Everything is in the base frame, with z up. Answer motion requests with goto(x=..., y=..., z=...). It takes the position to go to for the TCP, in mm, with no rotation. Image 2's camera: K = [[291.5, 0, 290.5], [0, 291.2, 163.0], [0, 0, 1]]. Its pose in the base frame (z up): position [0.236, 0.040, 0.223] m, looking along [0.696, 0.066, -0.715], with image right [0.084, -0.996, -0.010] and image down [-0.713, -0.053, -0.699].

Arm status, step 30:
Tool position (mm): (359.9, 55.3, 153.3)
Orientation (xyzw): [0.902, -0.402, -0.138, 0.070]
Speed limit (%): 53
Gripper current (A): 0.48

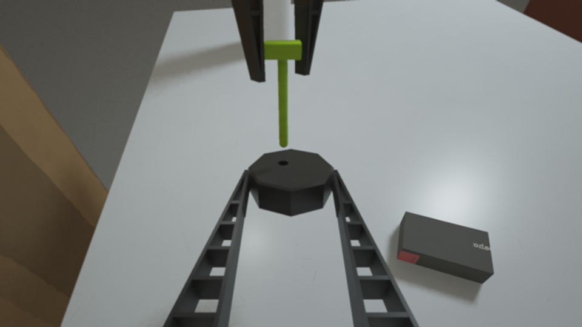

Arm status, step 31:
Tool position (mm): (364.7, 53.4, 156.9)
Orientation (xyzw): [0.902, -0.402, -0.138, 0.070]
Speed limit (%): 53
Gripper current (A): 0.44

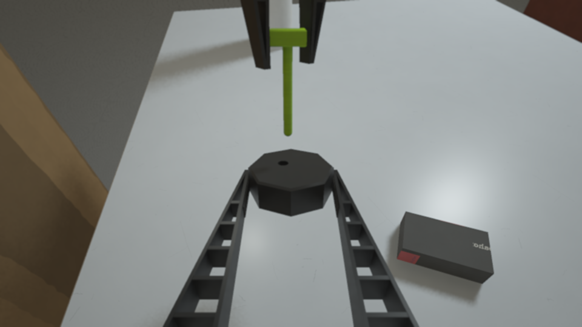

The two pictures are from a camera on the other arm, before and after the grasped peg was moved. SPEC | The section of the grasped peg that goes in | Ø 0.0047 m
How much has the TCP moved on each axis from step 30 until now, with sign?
(4.8, -1.9, 3.6)
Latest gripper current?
0.44 A
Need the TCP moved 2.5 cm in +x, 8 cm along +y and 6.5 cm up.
goto(x=389.7, y=133.4, z=221.9)
